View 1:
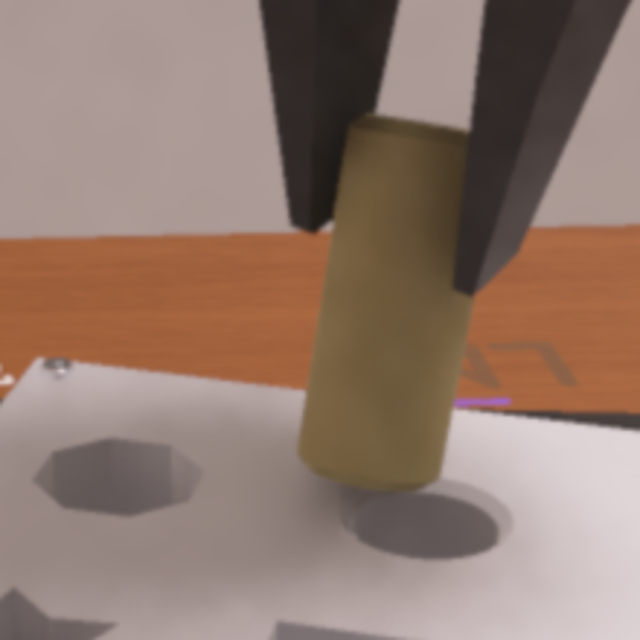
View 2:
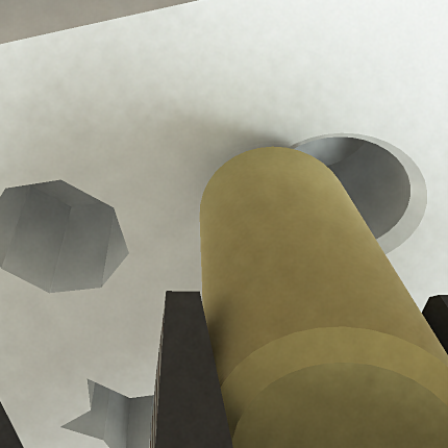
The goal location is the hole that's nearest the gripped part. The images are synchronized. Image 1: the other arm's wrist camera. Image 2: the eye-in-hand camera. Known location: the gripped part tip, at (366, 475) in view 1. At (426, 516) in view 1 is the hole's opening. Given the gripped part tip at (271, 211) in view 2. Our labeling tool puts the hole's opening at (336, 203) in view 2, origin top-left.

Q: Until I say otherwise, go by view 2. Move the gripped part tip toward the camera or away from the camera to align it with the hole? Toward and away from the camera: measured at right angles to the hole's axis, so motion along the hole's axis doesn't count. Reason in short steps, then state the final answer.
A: View 2: leading end at (271, 211), hole at (336, 203)
View 1: leading end at (366, 475), hole at (426, 516)
Let g be the gap along the axis, d the offset away from view 2's camera, and s the offset to the right in view 2
s ≈ -10.4 mm
In view 2 it looks -0.8 mm out along the axis: 0.63 g + 0.77 d + 0.05 s = -0.8
In view 1 it looks 5.8 mm out along the axis: 0.88 g - 0.47 d - 0.04 s = 5.8
Solving: g = 4.1 mm, d = -3.7 mm
Final answer: Away

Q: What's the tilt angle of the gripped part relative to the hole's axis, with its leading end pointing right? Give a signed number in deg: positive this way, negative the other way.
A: -4

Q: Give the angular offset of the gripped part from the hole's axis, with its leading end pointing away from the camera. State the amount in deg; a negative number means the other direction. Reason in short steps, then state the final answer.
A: If it were straight, the gripped part would be seen about 39° from end-on
It's seen about 24° from end-on
Its tail end leans 39 - 24 = 15° toward the camera, so its leading end points away from the camera
Final answer: +15
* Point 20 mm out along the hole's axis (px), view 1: (436, 401)
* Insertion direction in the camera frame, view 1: [-0.04, 0.82, 0.57]
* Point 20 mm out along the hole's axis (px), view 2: (363, 292)
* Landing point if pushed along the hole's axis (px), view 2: (269, 195)
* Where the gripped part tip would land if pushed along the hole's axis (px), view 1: (365, 498)

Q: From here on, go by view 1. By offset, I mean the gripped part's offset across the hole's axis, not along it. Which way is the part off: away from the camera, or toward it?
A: away
